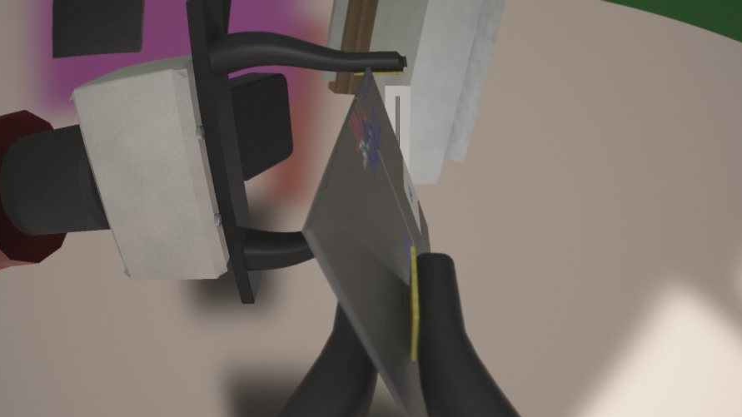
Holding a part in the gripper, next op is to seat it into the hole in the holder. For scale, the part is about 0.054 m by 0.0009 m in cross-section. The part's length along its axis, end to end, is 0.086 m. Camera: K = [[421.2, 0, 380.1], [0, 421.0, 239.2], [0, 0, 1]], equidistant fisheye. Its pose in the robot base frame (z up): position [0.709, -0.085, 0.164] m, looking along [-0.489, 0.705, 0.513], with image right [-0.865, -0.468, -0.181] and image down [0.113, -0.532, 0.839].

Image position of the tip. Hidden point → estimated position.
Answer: [400, 152]
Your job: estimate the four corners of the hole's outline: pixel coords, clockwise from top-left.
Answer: [395, 99], [399, 99], [398, 245], [395, 245]
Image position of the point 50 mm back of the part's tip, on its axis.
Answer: [401, 247]
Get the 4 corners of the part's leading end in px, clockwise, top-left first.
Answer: [368, 71], [371, 70], [426, 223], [423, 223]
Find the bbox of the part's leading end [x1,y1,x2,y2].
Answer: [368, 70, 426, 223]
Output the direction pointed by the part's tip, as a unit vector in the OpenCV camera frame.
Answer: [0.04, -0.54, 0.84]
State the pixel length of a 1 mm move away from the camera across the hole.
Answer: 2.8
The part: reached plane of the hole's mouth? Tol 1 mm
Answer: No
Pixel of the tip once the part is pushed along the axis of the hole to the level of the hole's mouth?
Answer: [399, 143]
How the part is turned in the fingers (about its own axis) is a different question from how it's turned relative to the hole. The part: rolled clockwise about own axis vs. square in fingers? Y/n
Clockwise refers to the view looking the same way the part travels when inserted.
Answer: No
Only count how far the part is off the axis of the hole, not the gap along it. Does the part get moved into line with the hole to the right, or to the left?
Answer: left
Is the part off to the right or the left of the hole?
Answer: It's off to the right.
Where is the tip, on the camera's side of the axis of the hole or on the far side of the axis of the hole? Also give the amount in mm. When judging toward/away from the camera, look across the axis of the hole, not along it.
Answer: Camera's side, 12 mm
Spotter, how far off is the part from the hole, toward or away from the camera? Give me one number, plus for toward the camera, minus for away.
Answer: +12 mm
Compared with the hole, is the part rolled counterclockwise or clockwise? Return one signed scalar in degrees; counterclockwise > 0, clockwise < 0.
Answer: 19.1
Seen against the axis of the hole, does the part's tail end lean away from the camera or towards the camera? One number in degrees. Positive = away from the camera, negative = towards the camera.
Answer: 0.0
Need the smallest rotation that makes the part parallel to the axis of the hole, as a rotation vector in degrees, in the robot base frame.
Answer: [0, 0, 0]
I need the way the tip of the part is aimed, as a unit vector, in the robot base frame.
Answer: [-0.50, 0.86, -0.03]
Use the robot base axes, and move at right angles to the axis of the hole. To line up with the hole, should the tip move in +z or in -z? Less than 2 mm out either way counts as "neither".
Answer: +z
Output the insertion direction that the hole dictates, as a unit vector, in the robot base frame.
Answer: [-0.50, 0.86, -0.03]
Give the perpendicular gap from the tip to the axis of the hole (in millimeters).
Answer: 12 mm
